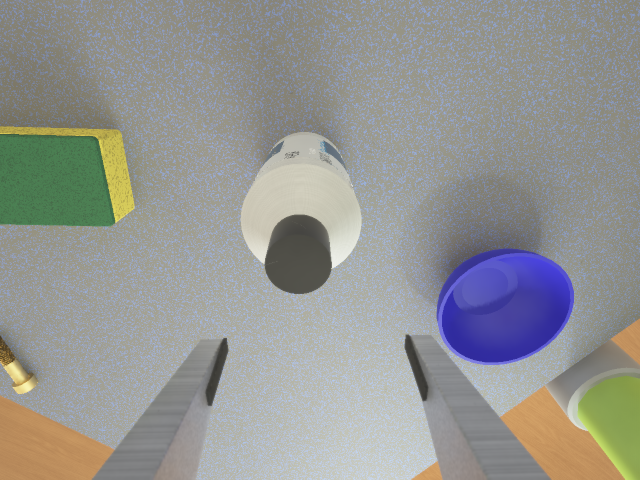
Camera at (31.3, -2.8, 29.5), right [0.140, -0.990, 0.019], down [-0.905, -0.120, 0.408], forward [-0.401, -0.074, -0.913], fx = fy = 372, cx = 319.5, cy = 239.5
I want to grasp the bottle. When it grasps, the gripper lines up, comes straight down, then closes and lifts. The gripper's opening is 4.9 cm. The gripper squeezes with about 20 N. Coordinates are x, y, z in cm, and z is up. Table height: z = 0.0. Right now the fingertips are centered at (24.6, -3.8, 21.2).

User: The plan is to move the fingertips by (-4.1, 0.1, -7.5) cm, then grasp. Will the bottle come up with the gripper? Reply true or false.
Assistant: false
